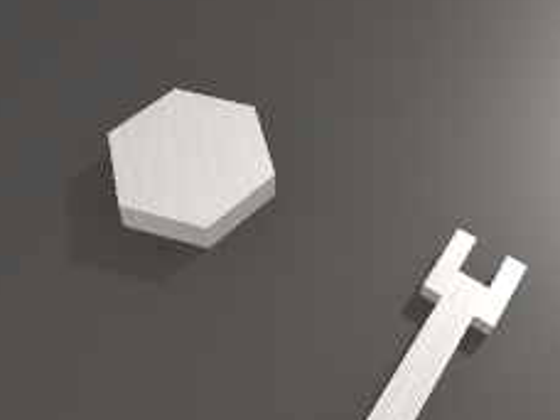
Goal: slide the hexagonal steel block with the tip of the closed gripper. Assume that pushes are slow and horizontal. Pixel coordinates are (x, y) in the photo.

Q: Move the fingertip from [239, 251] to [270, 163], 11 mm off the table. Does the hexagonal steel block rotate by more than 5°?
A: Yes.
